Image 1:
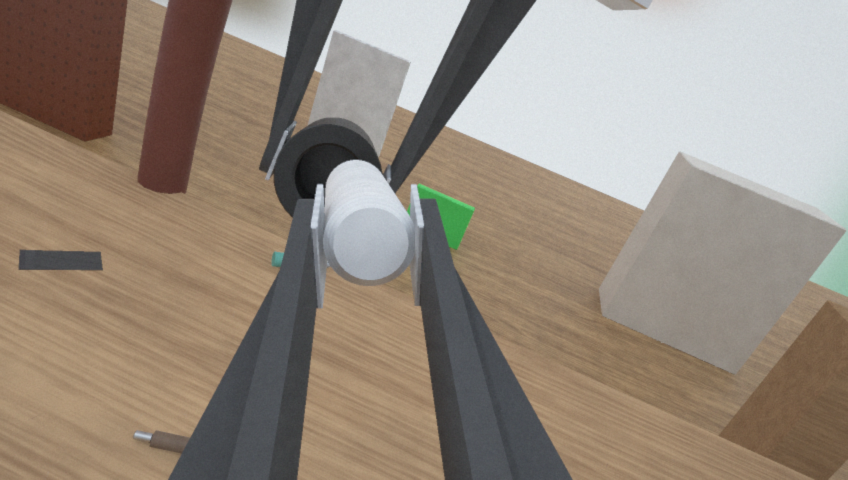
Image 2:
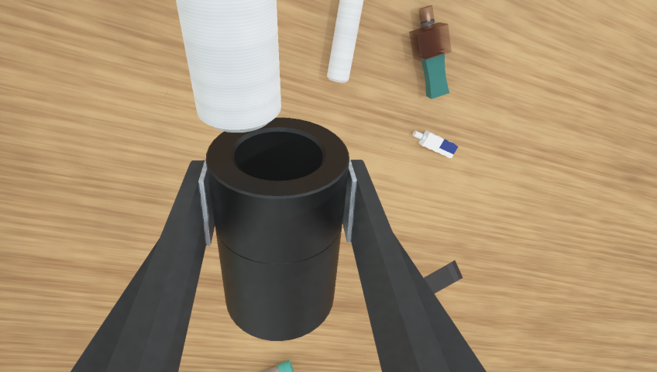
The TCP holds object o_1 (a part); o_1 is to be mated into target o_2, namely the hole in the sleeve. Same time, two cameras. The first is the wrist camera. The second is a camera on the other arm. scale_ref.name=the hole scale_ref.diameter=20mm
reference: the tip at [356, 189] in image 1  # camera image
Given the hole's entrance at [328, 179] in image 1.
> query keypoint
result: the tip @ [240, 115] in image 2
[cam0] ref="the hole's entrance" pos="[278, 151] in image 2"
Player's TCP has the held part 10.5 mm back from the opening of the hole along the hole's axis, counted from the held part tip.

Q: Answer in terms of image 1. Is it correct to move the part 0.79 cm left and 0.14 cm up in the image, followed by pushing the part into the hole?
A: No. Swing the part's rear end 2° left, pivoting on its tip. Then make that move, and slide it straight in.
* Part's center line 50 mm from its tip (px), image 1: [367, 230]
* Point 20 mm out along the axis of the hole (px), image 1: [325, 190]
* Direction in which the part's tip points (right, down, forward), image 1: [-0.16, -0.25, 0.96]
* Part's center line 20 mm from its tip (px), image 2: [229, 15]
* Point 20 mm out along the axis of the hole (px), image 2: [277, 67]
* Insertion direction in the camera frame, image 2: [-0.06, 0.78, 0.62]
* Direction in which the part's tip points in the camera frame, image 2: [-0.03, 0.77, 0.64]
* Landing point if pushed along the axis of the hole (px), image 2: [243, 157]
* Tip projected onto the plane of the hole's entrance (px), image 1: [355, 183]
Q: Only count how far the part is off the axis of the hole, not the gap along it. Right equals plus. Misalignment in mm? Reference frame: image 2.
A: -7.8 mm
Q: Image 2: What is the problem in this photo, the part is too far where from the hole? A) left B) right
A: A
